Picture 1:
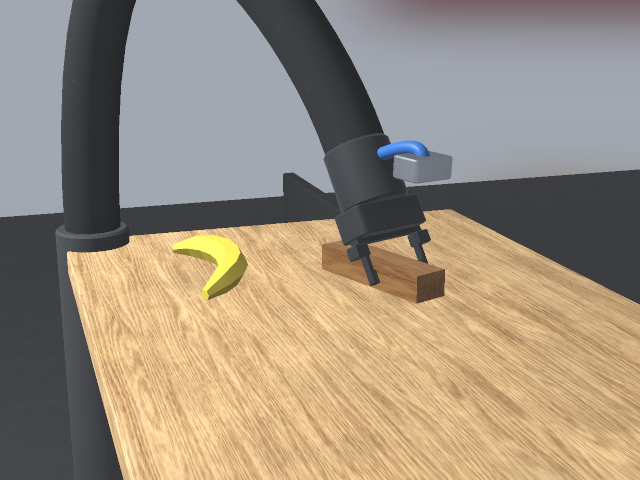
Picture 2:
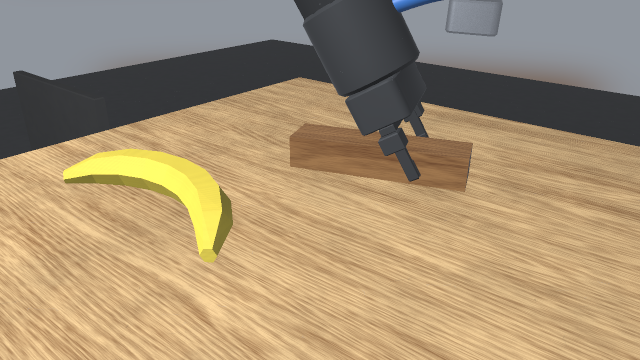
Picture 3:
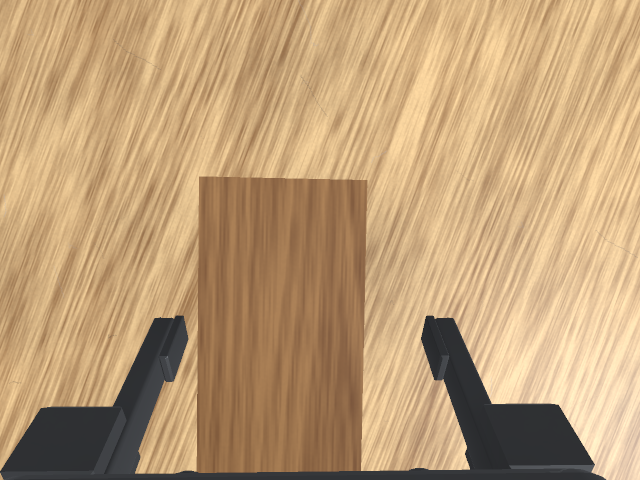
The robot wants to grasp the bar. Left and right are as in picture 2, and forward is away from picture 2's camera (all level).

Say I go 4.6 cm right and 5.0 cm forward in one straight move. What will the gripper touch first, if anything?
The bar
